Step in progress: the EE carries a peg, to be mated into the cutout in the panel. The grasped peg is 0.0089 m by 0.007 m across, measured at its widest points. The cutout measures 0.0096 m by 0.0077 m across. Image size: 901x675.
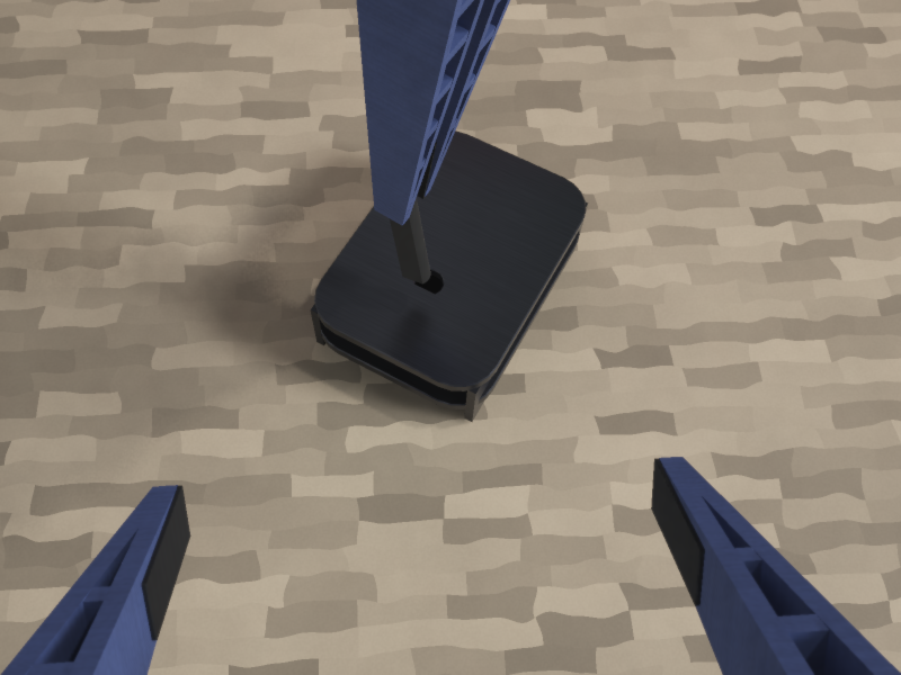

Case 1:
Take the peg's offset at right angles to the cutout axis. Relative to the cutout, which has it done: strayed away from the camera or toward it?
toward

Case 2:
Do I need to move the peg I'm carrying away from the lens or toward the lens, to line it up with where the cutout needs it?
I need to move it away from the lens.

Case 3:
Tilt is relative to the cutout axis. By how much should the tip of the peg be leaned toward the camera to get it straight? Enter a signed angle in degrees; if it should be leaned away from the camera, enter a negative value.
-11°

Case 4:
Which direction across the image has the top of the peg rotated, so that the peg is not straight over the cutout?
Left

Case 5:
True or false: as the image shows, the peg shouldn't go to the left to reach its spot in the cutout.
True

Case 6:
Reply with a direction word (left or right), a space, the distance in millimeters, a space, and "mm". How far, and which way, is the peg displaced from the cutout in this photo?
left 4 mm
